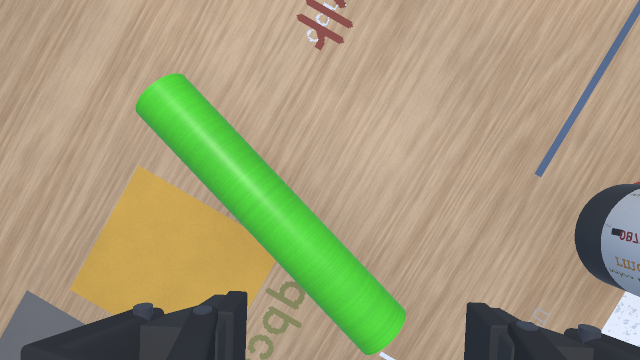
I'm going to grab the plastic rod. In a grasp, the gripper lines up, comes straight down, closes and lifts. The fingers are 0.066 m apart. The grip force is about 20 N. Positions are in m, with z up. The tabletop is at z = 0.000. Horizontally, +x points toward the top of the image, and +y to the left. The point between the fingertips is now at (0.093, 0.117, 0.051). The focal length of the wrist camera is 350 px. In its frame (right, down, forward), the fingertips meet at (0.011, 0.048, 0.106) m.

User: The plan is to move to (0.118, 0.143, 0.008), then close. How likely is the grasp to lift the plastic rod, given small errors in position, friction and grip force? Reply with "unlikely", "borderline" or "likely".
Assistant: likely

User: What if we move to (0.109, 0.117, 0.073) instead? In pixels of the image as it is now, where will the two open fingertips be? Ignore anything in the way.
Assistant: (225, 303) and (499, 317)

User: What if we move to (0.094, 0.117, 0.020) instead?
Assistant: (265, 291) and (432, 299)

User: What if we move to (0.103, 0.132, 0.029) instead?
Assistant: (221, 274) and (400, 283)
